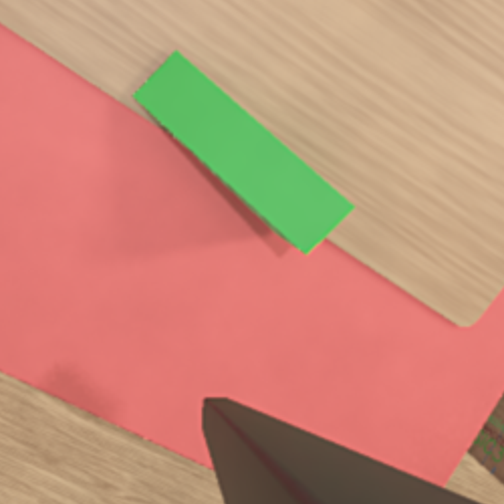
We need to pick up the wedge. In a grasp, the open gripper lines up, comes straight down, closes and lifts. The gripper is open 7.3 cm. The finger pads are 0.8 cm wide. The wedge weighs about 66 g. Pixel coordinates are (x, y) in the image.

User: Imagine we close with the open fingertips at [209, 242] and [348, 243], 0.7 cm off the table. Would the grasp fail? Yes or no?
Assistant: Yes
